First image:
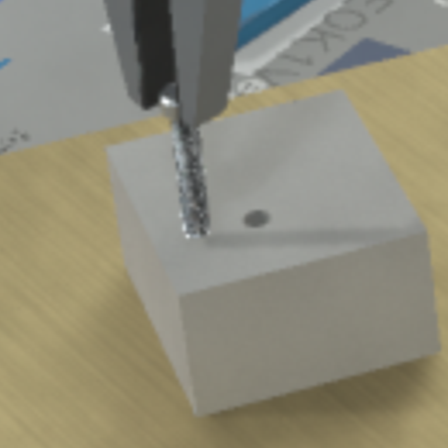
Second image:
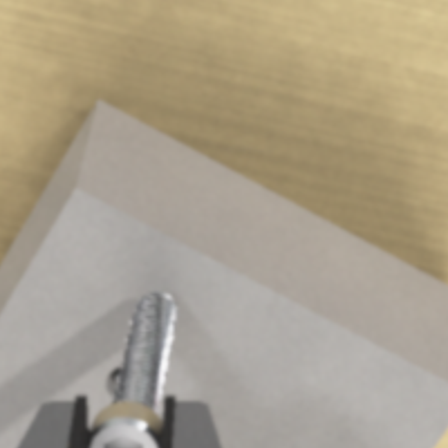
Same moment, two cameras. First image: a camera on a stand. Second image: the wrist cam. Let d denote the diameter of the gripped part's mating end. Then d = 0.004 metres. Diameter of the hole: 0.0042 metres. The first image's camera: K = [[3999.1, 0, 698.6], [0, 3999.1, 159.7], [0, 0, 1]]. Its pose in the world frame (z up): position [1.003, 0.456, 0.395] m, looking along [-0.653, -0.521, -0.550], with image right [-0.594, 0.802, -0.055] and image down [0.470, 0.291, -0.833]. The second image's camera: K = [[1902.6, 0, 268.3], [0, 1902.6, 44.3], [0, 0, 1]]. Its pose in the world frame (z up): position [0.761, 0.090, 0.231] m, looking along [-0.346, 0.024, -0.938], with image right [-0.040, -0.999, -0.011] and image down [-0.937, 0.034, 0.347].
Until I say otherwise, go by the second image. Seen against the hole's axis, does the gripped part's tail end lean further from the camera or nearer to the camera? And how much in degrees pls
0 degrees
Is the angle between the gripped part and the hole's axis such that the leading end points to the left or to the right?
right
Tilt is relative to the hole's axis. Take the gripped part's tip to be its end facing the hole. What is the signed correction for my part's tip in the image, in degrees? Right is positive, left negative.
-2°
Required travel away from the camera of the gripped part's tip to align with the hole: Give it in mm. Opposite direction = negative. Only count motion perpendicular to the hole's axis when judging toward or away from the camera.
9.2
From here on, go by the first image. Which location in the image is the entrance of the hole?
(256, 218)
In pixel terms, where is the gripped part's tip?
(197, 231)
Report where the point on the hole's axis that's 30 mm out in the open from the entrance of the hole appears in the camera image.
(232, 41)
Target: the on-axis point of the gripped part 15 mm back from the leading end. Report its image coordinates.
(187, 144)
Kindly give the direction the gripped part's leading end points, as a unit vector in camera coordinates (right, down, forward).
[0.02, 0.82, 0.57]
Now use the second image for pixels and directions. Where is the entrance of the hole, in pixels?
(128, 385)
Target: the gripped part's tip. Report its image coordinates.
(156, 309)
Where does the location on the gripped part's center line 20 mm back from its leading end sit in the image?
(130, 427)
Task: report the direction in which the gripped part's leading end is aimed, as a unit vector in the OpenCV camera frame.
[0.05, -0.35, 0.94]
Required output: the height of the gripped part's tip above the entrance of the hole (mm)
1.8 mm
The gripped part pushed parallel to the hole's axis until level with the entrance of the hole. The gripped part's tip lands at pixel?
(158, 300)
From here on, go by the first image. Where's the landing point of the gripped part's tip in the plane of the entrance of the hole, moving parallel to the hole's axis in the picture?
(198, 241)
